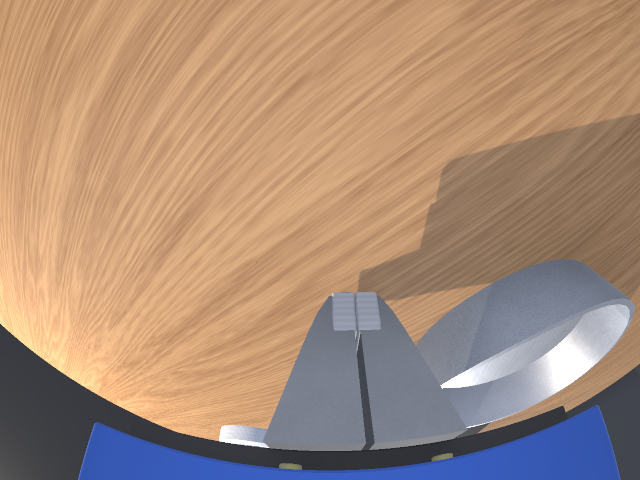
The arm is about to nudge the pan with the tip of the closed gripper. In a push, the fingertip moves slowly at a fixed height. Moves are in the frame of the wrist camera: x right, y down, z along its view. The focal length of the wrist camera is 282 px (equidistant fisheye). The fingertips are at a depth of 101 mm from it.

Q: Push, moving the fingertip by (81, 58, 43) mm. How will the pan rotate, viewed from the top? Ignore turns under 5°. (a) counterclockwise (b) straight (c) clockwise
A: a

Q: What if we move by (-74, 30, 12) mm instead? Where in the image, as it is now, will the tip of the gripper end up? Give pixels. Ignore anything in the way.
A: (188, 357)
